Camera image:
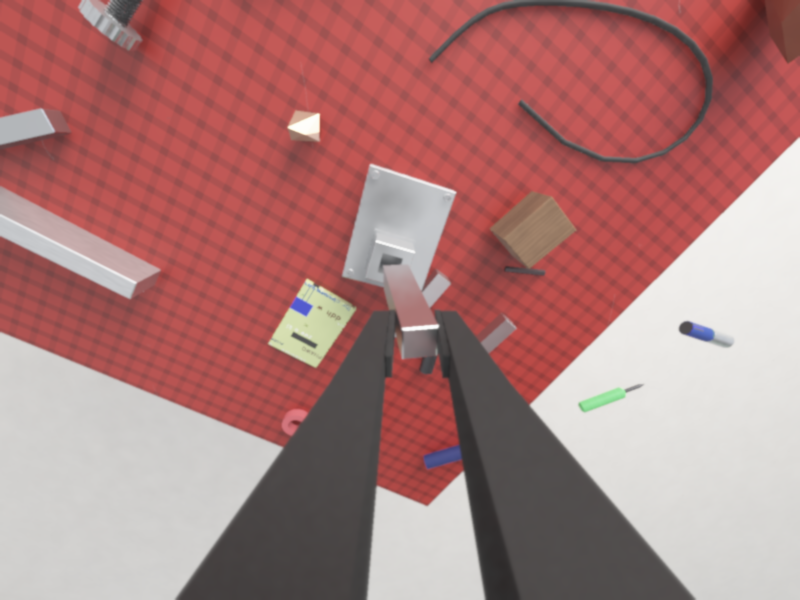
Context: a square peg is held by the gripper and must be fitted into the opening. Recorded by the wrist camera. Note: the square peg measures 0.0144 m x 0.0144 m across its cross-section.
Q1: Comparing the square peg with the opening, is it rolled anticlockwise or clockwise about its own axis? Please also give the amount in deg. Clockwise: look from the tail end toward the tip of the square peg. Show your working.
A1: Across its tip, its midline runs from (384, 277) to (407, 275)
Matched to the opening, that would run from (384, 273) to (406, 278)
So it's rolled about 17° anticlockwise
So: Anticlockwise, 17°
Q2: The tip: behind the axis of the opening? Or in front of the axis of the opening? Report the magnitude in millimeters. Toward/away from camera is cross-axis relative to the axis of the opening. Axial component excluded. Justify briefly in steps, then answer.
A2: Tip at (395, 276), opening at (390, 265)
Gap along the axis ≈ 45.6 mm
Pushed straight in, it lands at (393, 254)
Its miss has a component of 11.0 px toward the viewer
Scale that way ≈ 1.35 px/mm
Offset = 11.0 / 1.35 = 8.1 mm
So: In front, 8.1 mm
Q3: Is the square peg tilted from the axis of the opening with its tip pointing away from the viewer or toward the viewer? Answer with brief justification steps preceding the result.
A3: Tip at (395, 276)
50 mm back along its center line: (410, 318)
If it were straight, that would be at (398, 314)
The difference has a component of 4.6 px away from the viewer
At about 1.99 px/mm, that's 4.6 / 1.99 = 2.3 mm
Its tail end leans asin(2.3 / 50) = 3° that way, so its tip points toward the viewer
So: Toward
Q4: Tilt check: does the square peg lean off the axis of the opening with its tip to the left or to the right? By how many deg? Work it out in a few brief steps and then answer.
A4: Tip at (395, 276)
50 mm back along its center line: (410, 318)
If it were straight, that would be at (398, 314)
The difference has a component of 11.9 px to the right
At about 2.23 px/mm, that's 11.9 / 2.23 = 5.3 mm
Its tail end leans asin(5.3 / 50) = 6° that way, so its tip points to the left
So: Left, 6°
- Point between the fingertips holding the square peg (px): (414, 318)
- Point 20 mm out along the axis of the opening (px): (390, 274)
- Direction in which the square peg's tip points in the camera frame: [-0.15, -0.44, 0.89]
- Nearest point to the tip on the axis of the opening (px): (391, 289)
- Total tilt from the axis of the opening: 7°
